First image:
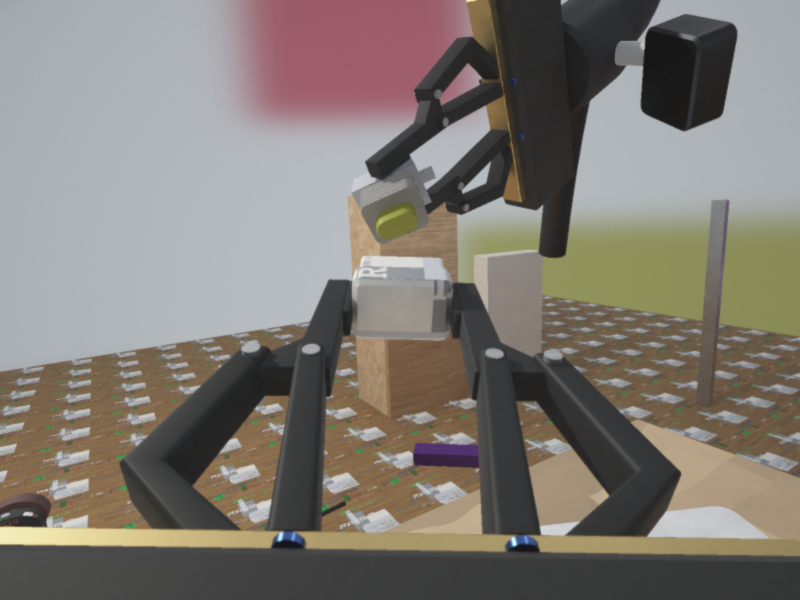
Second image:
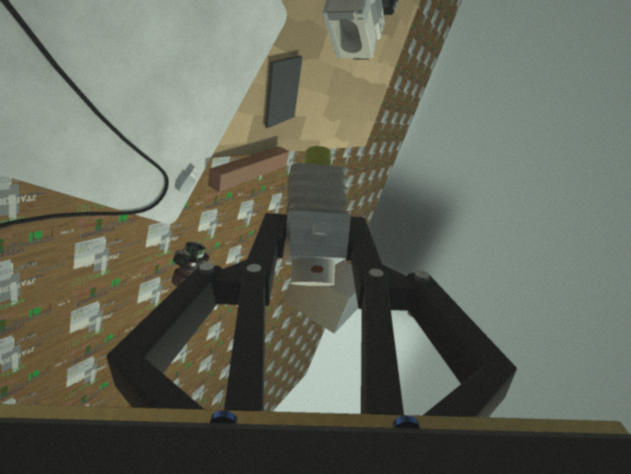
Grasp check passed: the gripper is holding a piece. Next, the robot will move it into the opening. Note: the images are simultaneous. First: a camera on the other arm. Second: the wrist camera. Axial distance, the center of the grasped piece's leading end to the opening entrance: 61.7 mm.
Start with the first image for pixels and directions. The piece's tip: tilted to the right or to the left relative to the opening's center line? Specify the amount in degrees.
right, 6 degrees
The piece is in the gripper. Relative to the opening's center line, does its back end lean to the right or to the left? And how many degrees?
left, 6 degrees
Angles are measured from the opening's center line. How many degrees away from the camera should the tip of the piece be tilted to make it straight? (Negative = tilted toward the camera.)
-11°
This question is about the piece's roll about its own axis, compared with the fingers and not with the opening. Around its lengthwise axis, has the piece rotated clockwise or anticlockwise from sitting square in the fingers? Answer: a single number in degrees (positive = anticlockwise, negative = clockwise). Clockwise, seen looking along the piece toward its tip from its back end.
-6
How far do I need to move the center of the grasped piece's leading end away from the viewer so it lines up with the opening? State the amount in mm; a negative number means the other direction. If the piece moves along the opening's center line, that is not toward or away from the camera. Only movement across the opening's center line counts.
-0.1
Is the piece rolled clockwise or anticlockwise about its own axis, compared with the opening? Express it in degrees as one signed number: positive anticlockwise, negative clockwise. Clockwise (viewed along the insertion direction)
-26
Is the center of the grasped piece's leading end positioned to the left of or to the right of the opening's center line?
left
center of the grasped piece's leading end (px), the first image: [397, 226]
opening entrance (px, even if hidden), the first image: [401, 281]
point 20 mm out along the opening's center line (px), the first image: [401, 260]
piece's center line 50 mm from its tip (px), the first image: [389, 181]
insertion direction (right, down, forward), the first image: [0.01, 0.46, -0.89]
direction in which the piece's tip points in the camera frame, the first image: [0.10, 0.62, -0.78]
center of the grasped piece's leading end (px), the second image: [316, 155]
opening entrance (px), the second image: [348, 37]
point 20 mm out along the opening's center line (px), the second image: [338, 72]
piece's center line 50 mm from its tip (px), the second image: [312, 266]
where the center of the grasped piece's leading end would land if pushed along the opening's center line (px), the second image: [348, 39]
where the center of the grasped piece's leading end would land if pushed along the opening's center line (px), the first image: [396, 281]
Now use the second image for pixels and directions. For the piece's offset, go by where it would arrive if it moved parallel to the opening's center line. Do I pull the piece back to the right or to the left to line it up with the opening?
left
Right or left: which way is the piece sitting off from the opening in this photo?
right
